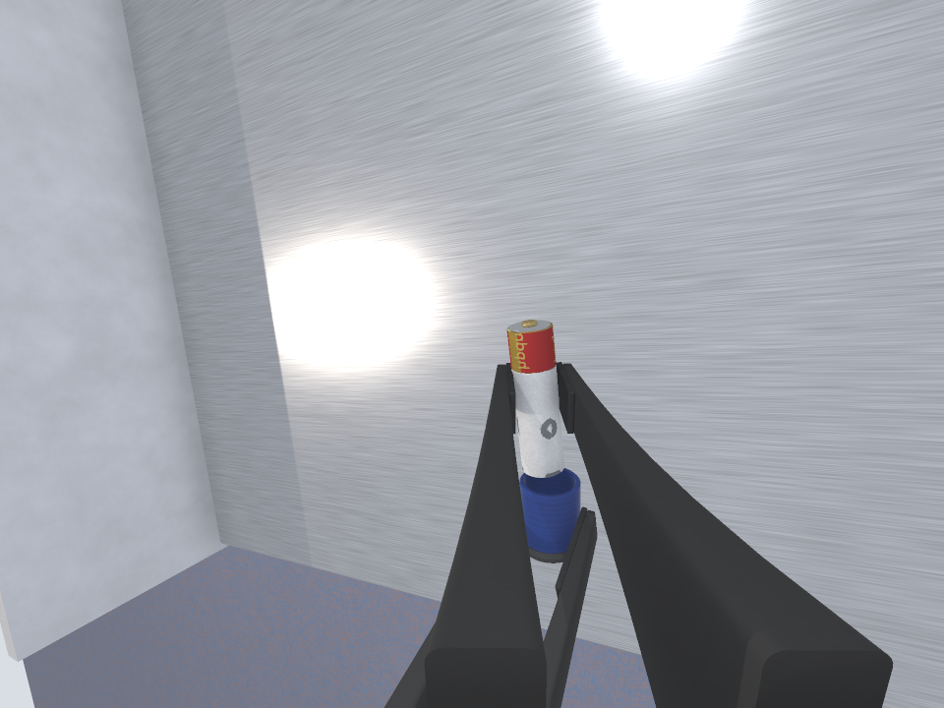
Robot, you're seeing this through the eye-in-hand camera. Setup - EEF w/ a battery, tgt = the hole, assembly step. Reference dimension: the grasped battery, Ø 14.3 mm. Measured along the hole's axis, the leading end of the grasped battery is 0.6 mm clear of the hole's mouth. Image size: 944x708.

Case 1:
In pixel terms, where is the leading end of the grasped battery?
[543, 467]
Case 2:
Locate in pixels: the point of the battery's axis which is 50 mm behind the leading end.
[529, 325]
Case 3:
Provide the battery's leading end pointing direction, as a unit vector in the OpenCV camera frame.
[0.13, 0.95, 0.29]
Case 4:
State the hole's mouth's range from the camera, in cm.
16.9 cm
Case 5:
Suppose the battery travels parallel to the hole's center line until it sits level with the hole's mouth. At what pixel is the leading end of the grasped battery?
[543, 468]
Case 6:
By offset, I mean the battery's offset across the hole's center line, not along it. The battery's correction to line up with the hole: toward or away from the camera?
Toward
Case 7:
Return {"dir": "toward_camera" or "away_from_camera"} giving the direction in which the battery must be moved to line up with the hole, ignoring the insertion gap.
{"dir": "toward_camera"}
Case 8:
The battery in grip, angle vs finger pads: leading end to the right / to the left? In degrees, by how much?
Right, 6 degrees
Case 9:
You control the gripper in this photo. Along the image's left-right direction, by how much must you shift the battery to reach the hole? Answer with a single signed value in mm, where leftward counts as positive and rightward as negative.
-2.0 mm
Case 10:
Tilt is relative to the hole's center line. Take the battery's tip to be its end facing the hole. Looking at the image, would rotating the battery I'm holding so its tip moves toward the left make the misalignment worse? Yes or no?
No
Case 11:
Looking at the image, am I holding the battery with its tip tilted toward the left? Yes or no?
No
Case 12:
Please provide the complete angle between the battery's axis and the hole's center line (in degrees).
4 degrees
